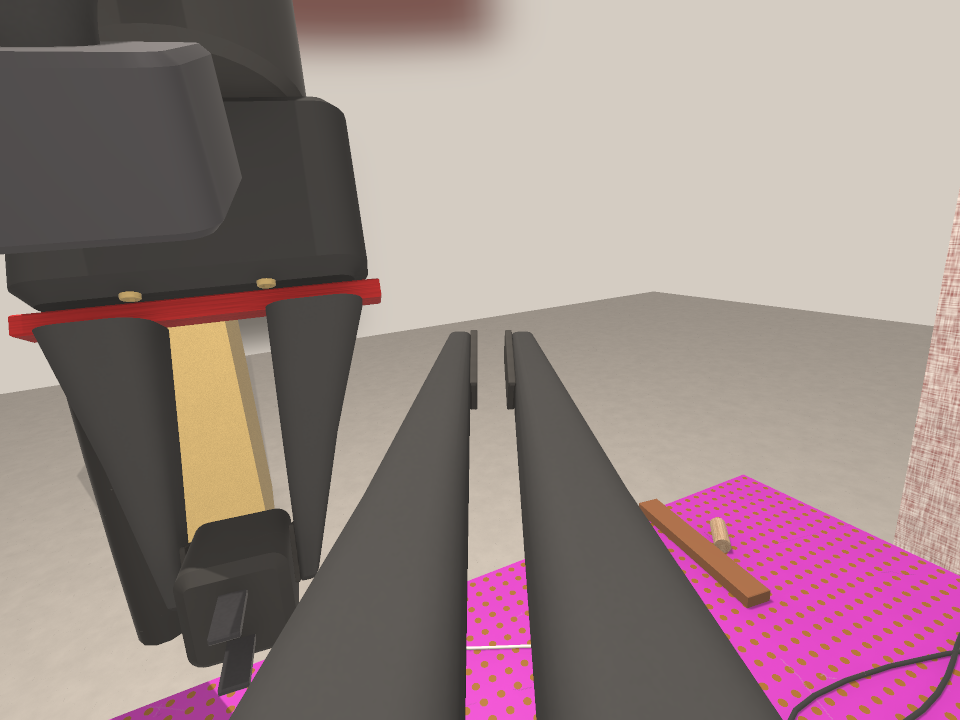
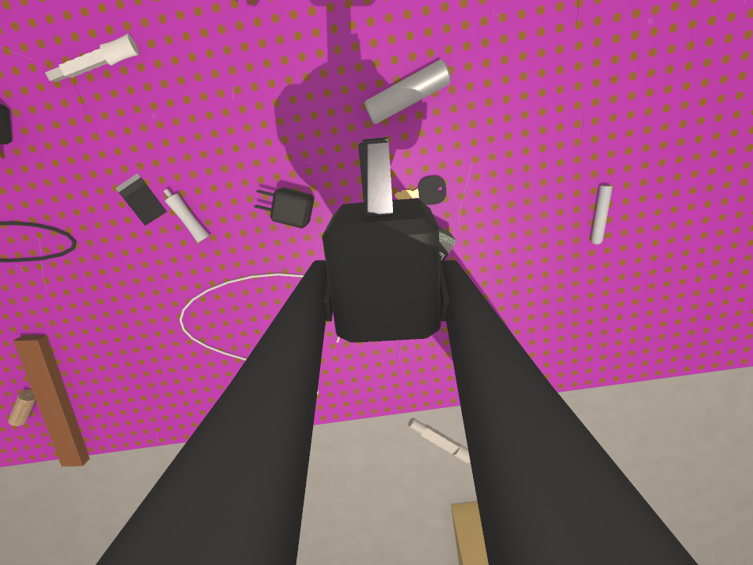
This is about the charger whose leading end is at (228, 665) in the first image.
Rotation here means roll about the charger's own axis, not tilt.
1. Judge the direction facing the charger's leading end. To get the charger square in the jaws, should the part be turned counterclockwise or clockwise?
counterclockwise
